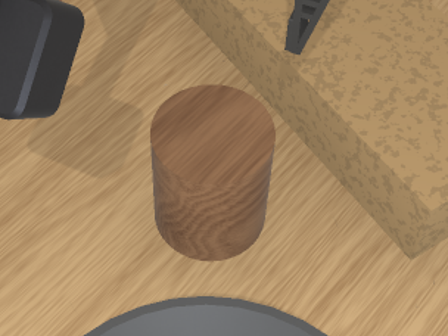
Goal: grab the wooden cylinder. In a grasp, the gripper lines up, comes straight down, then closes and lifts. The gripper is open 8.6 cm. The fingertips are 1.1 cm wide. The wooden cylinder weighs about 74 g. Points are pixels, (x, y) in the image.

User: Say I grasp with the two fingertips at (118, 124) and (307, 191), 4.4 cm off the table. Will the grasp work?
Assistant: Yes
